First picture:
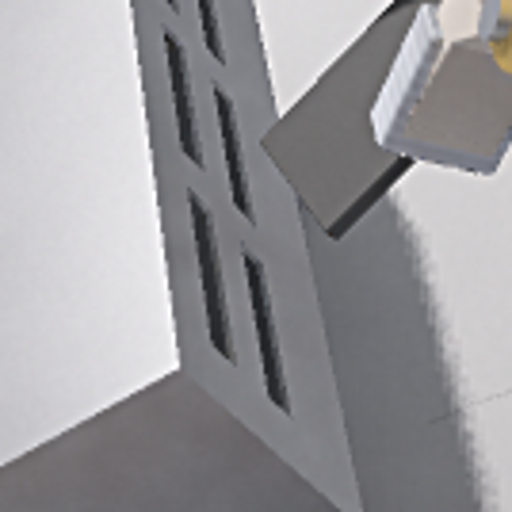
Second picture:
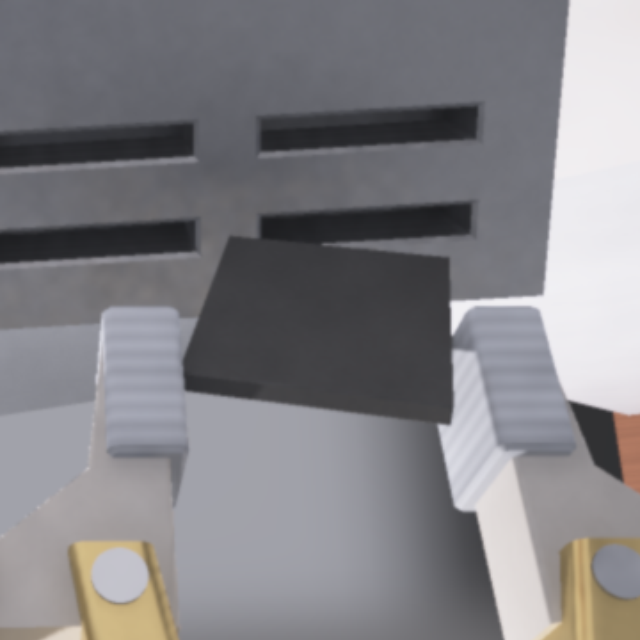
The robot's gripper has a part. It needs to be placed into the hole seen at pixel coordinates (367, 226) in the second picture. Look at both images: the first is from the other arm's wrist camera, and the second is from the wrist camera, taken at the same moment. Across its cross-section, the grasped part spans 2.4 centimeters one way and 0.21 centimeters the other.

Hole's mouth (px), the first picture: (211, 273)
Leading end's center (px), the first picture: (295, 189)
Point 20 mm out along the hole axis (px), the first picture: (353, 192)
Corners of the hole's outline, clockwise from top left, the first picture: (190, 191), (208, 210), (233, 361), (214, 343)
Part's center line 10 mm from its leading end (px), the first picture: (354, 129)
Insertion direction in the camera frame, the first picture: [-0.84, 0.43, 0.34]
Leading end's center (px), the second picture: (336, 254)
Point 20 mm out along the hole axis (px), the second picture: (416, 279)
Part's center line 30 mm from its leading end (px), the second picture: (313, 387)
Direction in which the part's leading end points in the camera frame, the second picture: [0.26, -0.44, 0.86]
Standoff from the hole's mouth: 13 mm
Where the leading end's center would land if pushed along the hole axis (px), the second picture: (312, 223)
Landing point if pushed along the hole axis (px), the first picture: (209, 239)

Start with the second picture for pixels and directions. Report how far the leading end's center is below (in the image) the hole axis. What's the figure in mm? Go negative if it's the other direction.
-1

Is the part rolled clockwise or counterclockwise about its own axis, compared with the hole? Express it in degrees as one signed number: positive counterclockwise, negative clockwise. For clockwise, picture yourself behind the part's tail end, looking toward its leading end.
-4

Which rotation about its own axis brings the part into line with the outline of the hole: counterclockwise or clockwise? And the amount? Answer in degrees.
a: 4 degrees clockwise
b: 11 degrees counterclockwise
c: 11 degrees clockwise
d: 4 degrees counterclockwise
d

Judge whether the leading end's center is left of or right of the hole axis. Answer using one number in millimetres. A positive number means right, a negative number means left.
-7

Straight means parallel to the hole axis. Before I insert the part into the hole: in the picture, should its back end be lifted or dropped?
Lifted

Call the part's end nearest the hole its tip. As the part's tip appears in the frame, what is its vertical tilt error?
Tip tilted up

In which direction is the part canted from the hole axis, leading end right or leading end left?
Right

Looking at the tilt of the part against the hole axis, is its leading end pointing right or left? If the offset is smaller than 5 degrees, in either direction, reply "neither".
Right

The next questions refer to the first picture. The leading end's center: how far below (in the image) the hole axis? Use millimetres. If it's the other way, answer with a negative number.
-4

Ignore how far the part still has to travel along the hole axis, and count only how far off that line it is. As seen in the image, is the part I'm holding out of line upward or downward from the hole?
upward
